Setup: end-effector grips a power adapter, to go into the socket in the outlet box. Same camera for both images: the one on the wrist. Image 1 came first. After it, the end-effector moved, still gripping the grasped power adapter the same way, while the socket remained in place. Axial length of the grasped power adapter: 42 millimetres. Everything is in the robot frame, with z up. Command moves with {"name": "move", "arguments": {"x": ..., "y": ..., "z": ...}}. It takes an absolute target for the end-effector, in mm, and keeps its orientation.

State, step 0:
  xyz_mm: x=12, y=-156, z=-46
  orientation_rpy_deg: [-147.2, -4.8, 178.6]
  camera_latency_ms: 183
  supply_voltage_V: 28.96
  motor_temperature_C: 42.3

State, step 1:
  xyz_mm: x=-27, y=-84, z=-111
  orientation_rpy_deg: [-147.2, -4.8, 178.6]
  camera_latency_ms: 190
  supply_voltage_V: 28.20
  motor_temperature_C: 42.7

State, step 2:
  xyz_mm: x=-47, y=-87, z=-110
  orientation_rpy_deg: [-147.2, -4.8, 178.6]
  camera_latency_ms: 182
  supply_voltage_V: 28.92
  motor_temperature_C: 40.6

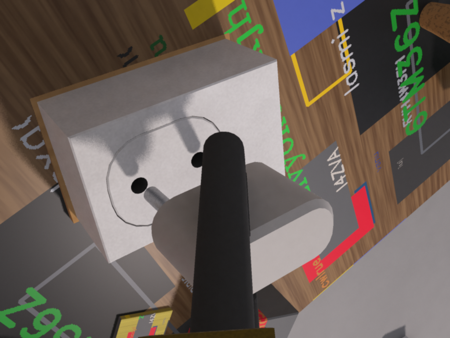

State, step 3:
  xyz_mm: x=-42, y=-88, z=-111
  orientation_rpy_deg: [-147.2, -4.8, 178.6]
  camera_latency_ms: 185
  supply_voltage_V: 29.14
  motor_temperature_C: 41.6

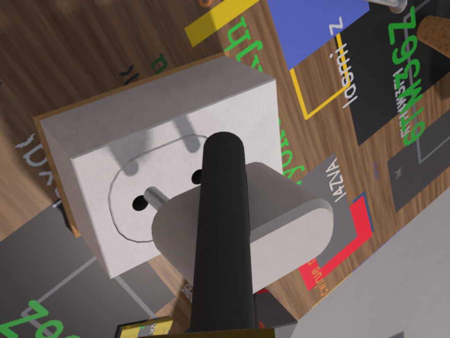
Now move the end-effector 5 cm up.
{"name": "move", "arguments": {"x": -42, "y": -88, "z": -61}}
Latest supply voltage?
29.14 V
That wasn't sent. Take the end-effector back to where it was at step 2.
{"name": "move", "arguments": {"x": -47, "y": -87, "z": -110}}
